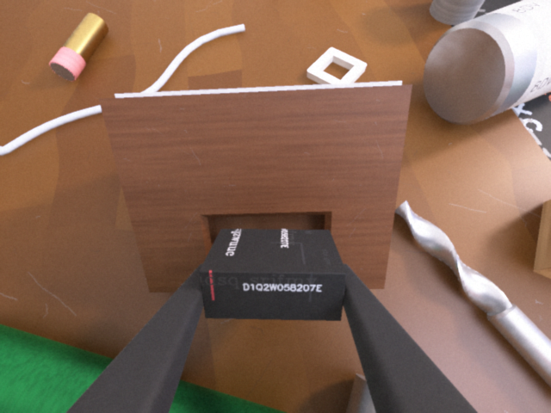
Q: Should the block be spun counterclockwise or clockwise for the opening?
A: Counterclockwise

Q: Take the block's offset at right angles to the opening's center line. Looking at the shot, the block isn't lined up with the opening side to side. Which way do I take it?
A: Left

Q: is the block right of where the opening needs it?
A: yes
